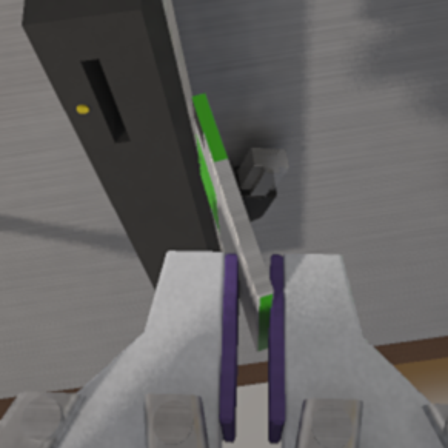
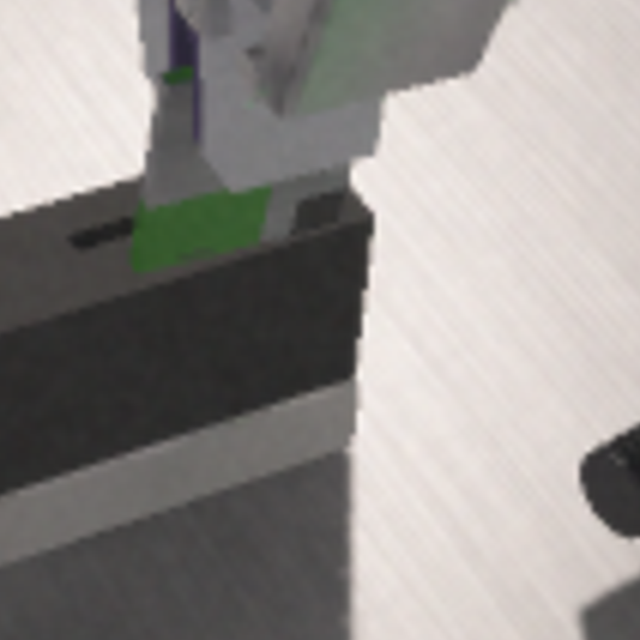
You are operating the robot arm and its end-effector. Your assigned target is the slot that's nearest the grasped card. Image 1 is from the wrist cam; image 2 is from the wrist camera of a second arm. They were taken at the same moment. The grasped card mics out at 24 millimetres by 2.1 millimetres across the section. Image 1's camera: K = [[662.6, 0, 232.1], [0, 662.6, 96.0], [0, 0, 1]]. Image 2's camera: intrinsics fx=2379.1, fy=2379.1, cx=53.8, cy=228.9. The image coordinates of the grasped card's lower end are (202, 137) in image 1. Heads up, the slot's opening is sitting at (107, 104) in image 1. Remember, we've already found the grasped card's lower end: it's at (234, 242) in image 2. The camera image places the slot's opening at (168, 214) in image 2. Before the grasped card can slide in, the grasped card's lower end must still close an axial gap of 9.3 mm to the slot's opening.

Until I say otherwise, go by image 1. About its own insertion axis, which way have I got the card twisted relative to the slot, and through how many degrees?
Clockwise, through 3 degrees.
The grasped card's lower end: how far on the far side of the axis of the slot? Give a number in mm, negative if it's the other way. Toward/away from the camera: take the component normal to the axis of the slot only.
-3
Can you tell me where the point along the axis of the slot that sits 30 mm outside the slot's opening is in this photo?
(107, 271)
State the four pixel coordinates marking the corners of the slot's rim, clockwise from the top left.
(80, 61), (98, 58), (130, 141), (115, 143)
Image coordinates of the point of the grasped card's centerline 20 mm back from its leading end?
(238, 246)
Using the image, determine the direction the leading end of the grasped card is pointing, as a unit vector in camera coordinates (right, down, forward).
[-0.29, -0.77, 0.57]
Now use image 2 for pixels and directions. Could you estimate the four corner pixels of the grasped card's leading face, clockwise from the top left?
(129, 261), (329, 209), (336, 224), (136, 276)
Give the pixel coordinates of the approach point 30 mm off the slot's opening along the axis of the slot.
(176, 13)
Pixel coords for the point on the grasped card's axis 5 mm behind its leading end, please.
(239, 215)
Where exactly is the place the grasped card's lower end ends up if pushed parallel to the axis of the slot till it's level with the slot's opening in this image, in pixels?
(230, 301)
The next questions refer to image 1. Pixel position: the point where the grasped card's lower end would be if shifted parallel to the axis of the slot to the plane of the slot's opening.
(198, 92)
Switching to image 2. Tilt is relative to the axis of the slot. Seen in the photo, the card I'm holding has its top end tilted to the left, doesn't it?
No
